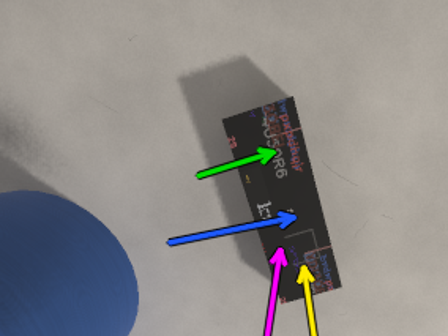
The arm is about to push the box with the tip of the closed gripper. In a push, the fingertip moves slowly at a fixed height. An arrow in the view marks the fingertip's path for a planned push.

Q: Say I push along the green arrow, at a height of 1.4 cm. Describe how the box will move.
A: It slides, and turns clockwise by about 30° (seen from above).
